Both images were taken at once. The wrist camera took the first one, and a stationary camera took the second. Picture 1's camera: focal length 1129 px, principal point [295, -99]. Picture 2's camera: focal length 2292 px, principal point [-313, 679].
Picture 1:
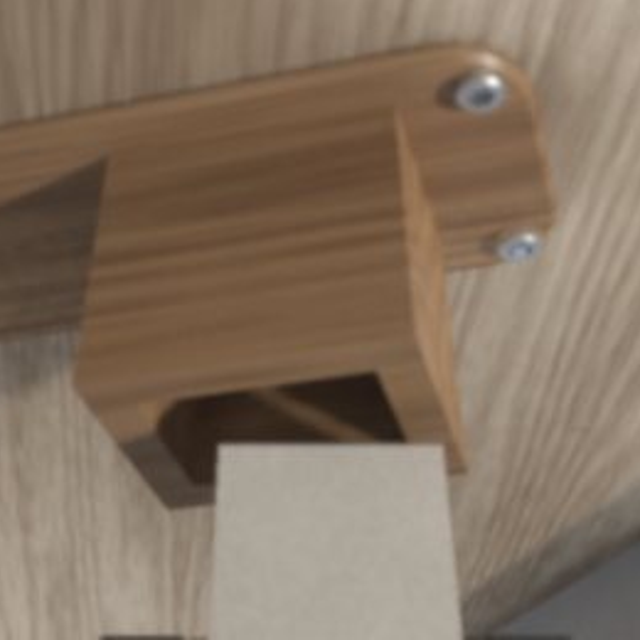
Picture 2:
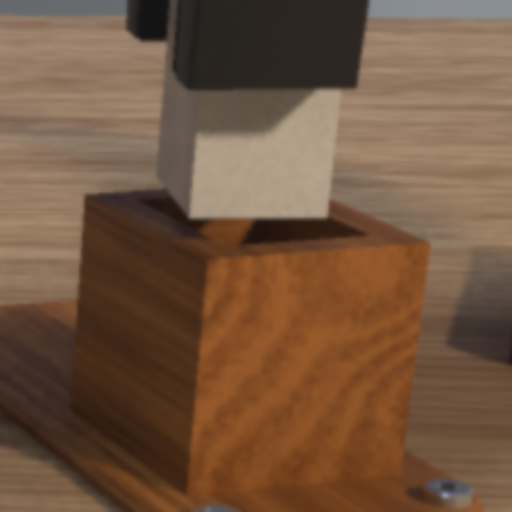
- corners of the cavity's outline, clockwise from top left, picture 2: [135, 199], [271, 190], [372, 235], [227, 246]

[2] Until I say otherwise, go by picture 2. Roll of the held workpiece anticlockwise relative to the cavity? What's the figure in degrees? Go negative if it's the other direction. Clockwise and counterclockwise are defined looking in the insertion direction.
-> -15

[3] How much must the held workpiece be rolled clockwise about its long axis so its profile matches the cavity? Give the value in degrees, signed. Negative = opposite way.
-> -15

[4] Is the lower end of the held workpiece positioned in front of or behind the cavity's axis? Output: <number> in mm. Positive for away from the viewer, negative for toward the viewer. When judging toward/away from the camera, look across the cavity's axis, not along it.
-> -5.3

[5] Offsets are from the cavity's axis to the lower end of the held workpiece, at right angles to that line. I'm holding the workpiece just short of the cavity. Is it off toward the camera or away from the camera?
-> It's off toward the camera.
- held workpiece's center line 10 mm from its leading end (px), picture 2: [246, 107]
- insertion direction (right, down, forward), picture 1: [0.00, -0.62, 0.78]
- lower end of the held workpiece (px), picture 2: [238, 197]
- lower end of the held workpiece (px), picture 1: [329, 480]
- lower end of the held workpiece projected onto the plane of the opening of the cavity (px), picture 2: [235, 227]
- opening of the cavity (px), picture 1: [279, 432]
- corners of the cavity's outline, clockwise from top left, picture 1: [134, 404], [376, 370], [415, 458], [194, 486]
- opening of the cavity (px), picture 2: [250, 217]
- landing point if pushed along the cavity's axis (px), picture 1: [328, 445]

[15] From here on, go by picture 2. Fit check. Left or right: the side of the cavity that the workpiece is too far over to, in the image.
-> Left

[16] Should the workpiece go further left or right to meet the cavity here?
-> right
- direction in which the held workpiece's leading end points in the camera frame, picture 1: [0.00, -0.62, 0.78]

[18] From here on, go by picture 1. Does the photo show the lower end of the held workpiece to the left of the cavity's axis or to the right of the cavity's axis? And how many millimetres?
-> right, 4.8 mm

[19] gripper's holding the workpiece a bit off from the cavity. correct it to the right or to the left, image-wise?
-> to the left
